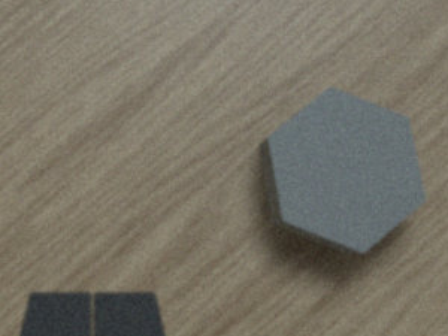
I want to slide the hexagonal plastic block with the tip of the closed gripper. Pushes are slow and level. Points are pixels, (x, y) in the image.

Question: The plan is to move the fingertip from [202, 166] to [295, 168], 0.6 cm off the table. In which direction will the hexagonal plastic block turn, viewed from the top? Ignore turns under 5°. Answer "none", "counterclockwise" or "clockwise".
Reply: none
